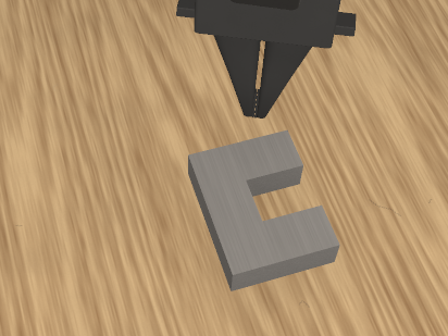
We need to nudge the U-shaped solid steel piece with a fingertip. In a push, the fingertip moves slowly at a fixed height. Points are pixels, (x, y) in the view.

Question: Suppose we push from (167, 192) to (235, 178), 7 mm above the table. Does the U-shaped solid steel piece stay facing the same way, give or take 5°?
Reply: No.

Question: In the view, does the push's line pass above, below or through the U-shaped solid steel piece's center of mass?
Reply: Above it

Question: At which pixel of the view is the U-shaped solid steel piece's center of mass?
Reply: (254, 209)

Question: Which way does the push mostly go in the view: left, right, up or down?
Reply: right
